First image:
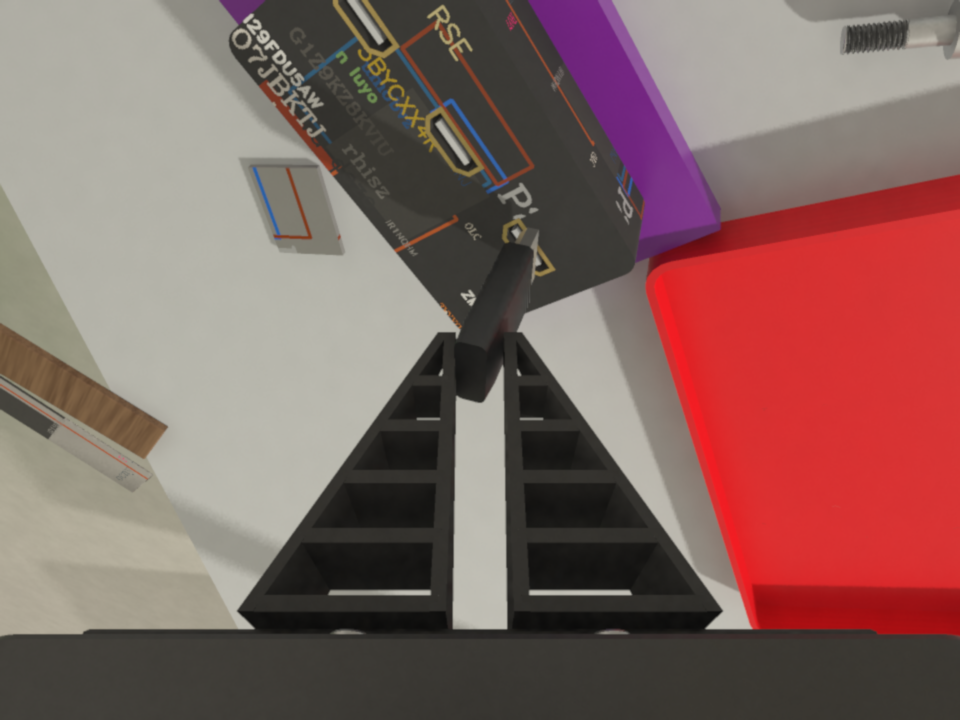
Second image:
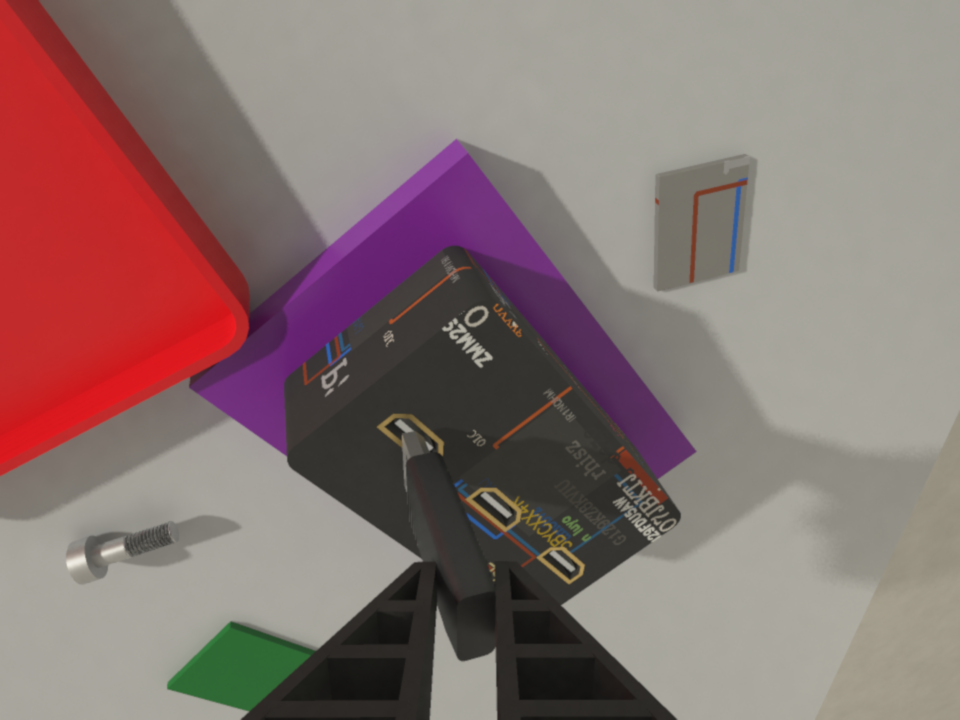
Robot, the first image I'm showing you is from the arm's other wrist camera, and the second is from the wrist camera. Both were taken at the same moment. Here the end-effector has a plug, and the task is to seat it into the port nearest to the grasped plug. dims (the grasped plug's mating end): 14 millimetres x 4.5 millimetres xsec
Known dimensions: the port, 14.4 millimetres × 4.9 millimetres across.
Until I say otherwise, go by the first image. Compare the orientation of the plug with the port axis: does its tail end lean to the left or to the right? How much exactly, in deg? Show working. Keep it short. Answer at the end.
Leading end at x=527, y=252
30 mm back along its center line: x=489, y=332
If it were straight, that would be at x=497, y=333
The difference has a component of 8.2 px to the left
At about 4.82 px/mm, that's 8.2 / 4.82 = 1.7 mm
Its tail end leans asin(1.7 / 30) = 3° that way, so its leading end points to the right
So: left, 3 degrees
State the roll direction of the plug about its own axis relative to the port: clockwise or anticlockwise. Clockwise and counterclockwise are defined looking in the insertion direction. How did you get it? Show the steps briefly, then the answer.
Across its leading end, its midline runs from x=518, y=250 to x=536, y=253
Matched to the port, that would run from x=519, y=255 to x=535, y=248
So it's rolled about 37° clockwise
So: clockwise
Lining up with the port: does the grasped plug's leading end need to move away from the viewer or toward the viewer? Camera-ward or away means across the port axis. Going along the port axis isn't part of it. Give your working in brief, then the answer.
The first image: leading end at x=527, y=252, port at x=525, y=249
The second image: leading end at x=413, y=457, port at x=415, y=438
Let g be the gap along the axis, d the offset away from the first image's camera, and s the offset to the right in the first image
s ≈ 0.6 mm
In the first image it looks 0.4 mm out along the axis: 0.59 g + 0.81 d = 0.4
In the second image it looks 3.7 mm out along the axis: 0.64 g - 0.7 d - 0.3 s = 3.7
Solving: g = 3.7 mm, d = -2.2 mm
So: away
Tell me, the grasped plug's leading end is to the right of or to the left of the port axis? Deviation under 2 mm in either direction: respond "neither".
neither
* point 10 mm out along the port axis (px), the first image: x=516, y=273
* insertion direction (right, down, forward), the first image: [0.25, -0.67, 0.70]
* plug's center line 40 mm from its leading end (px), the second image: x=472, y=614
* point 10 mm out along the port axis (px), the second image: x=424, y=469
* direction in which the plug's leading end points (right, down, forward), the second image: [-0.31, -0.52, 0.80]
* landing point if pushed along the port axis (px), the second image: x=410, y=446
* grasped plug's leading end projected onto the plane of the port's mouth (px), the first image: x=530, y=243
